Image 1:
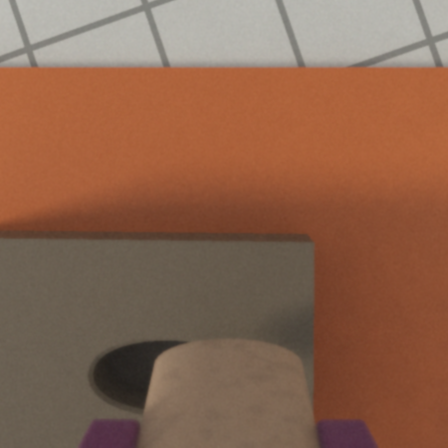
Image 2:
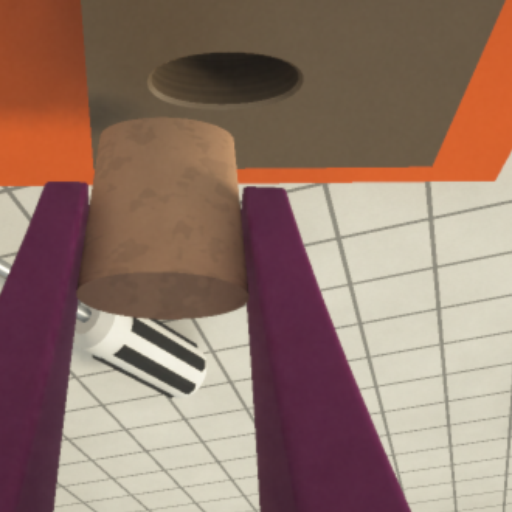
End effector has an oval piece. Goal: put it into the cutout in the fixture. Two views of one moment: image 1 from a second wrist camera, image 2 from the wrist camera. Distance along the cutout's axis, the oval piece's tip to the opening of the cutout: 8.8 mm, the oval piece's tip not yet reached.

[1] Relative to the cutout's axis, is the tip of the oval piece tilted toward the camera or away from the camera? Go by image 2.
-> Away
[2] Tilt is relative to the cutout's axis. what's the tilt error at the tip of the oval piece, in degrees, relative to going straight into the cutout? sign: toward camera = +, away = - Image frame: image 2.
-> -12.6°
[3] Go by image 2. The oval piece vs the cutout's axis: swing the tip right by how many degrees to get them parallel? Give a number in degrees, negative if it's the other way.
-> -1.7
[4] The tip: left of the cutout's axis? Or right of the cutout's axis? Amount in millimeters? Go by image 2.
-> Left, 10 mm
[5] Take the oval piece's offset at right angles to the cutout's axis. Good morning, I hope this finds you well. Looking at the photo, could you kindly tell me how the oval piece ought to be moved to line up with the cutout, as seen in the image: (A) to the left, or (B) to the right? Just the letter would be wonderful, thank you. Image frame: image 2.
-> B
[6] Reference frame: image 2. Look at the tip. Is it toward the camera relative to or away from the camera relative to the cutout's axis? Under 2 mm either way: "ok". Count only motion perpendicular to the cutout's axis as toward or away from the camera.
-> Away
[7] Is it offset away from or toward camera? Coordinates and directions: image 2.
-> Away
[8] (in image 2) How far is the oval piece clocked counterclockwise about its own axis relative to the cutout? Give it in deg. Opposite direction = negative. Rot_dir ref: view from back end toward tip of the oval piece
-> 0.0
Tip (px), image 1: [228, 365]
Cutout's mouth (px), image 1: [168, 377]
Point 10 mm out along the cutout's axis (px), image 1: [159, 394]
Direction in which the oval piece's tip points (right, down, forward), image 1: [0.00, -0.20, 0.98]
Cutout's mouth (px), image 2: [225, 82]
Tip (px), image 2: [166, 139]
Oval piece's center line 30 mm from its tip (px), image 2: [163, 273]
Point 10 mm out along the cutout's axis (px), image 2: [231, 126]
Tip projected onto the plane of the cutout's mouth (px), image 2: [165, 100]
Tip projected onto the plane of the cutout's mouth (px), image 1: [231, 352]
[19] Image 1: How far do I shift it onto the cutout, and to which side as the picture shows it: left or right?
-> 10 mm to the left
